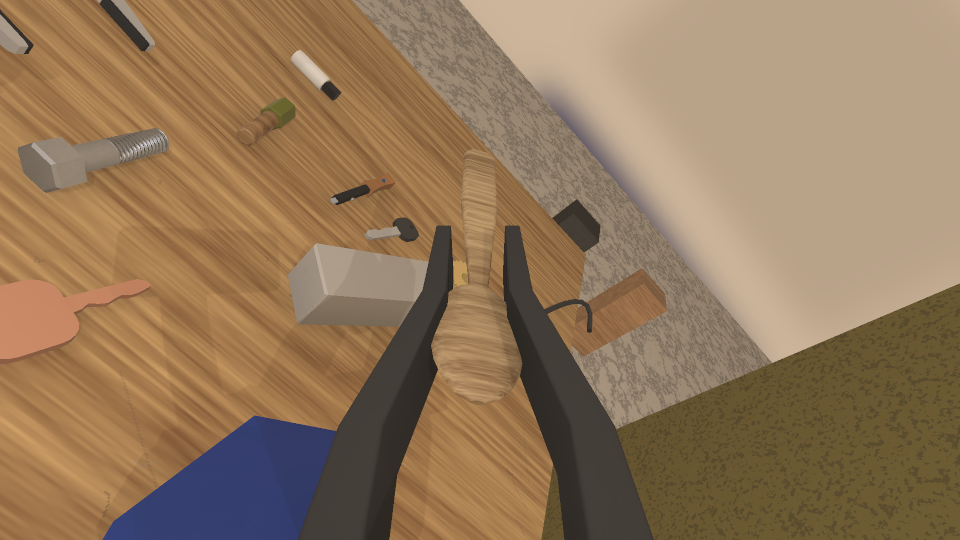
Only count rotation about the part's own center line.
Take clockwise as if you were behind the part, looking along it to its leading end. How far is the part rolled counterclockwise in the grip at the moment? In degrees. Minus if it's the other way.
-18.0

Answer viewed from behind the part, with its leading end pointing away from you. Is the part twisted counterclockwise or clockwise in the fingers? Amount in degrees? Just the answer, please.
18.0° clockwise

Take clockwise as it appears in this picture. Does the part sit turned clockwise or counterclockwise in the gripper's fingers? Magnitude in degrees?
18.0° clockwise
